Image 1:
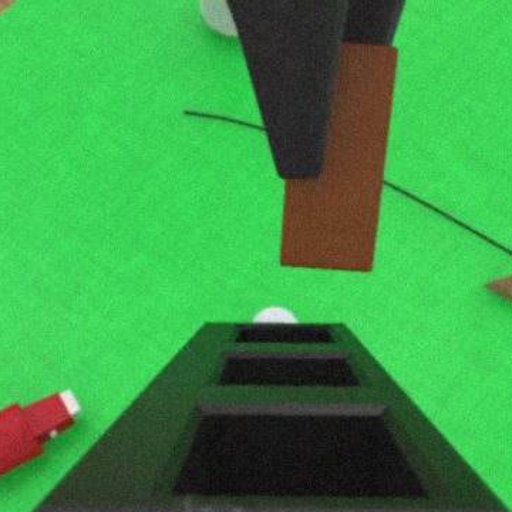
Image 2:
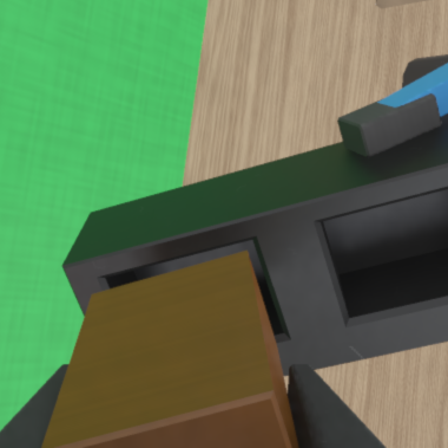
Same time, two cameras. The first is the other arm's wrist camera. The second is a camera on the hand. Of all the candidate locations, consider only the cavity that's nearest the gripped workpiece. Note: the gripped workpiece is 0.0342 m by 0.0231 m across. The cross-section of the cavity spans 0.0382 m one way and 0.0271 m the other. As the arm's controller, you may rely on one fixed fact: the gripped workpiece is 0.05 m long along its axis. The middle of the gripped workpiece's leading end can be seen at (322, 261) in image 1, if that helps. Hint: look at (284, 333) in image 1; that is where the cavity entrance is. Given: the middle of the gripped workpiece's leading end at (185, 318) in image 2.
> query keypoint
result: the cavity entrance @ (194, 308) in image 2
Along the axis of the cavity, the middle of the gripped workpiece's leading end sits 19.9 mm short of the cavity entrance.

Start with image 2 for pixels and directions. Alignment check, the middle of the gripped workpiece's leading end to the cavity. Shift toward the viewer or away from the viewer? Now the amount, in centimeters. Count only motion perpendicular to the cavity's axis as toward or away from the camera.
1.03 cm away
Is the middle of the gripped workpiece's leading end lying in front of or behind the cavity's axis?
in front
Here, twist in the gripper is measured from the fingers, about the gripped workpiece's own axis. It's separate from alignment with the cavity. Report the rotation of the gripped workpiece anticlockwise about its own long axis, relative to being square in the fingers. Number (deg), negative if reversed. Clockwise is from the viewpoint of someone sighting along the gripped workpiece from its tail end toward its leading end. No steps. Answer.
17
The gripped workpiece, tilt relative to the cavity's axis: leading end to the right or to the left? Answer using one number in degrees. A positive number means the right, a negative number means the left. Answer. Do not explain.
-4
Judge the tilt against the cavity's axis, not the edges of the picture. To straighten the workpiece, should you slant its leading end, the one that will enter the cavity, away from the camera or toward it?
toward
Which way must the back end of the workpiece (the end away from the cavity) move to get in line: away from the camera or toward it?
Away from the camera
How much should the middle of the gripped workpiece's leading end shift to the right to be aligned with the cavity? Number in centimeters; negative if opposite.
0.17
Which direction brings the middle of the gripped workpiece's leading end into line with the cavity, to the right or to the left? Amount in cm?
0.17 cm right
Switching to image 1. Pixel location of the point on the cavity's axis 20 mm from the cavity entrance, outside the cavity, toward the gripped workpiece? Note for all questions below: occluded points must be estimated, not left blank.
(285, 260)
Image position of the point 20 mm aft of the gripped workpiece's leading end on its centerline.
(330, 182)
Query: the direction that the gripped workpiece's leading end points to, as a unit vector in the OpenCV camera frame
[-0.07, 0.93, 0.36]
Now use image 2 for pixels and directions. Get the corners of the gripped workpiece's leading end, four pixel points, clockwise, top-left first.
(96, 294), (244, 252), (272, 342), (128, 380)
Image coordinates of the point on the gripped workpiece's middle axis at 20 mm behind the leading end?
(183, 372)
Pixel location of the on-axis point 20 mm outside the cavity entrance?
(186, 359)
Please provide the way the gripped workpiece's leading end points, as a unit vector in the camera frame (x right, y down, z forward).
[0.02, -0.26, 0.96]
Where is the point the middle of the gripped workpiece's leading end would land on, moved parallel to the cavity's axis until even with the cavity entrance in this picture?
(193, 271)
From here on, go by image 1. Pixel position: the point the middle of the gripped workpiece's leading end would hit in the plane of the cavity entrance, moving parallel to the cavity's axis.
(320, 334)
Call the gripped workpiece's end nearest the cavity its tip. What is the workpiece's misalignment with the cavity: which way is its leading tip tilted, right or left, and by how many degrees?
Left, 4 degrees
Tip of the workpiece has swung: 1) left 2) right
1
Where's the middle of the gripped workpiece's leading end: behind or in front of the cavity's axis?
in front
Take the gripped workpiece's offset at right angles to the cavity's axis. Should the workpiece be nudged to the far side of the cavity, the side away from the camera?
Yes
